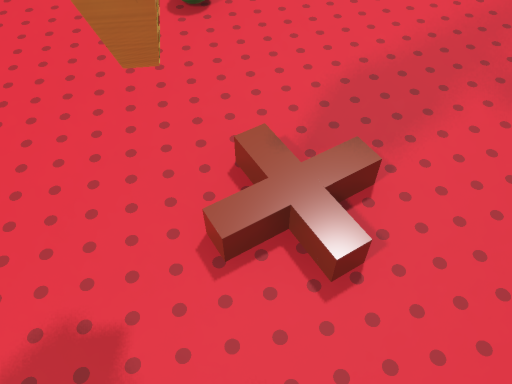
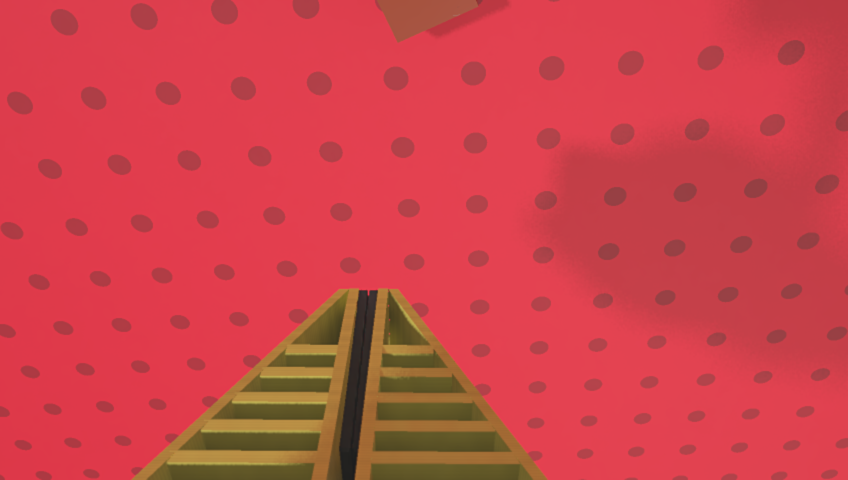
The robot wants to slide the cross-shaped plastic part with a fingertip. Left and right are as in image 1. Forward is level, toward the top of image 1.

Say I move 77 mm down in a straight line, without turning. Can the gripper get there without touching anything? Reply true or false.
true
